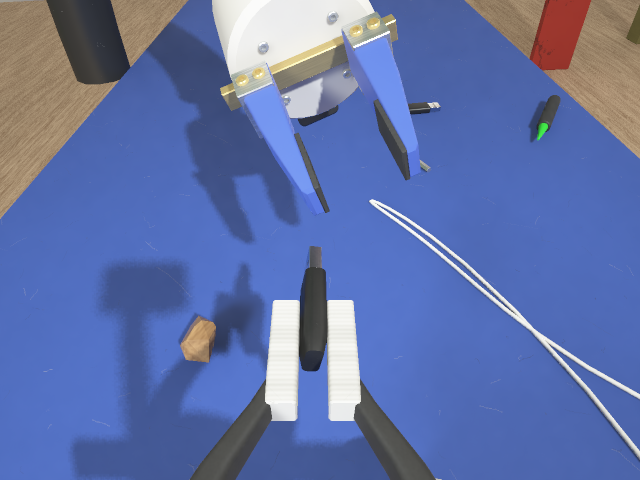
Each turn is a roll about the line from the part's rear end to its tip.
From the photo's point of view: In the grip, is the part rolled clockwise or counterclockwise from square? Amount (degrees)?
10° clockwise

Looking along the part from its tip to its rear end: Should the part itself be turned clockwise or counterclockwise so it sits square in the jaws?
Clockwise

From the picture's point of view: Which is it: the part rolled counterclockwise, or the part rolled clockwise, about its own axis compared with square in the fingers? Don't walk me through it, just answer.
Clockwise
